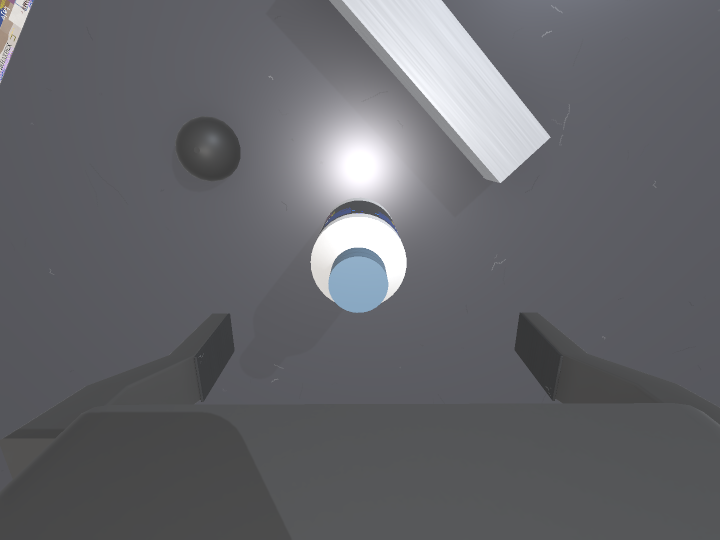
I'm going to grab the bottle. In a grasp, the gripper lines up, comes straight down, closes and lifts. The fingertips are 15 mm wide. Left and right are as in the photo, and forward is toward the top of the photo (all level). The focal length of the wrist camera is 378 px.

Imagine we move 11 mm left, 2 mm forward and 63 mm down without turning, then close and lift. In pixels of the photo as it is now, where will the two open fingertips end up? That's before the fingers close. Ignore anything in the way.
(250, 271) and (448, 270)

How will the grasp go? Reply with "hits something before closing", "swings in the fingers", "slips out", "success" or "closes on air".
success

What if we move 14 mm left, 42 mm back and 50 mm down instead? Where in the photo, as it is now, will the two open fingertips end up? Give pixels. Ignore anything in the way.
(245, 358) and (442, 358)

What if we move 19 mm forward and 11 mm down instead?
(236, 272) and (511, 270)

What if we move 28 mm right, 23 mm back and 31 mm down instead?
(321, 346) and (545, 345)

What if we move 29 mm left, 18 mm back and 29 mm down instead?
(194, 337) and (421, 337)

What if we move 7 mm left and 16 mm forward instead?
(209, 292) and (503, 291)

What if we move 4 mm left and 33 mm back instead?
(232, 409) and (496, 408)

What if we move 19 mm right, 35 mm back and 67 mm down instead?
(312, 332) and (495, 331)

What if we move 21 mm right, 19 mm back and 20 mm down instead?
(301, 350) and (542, 349)
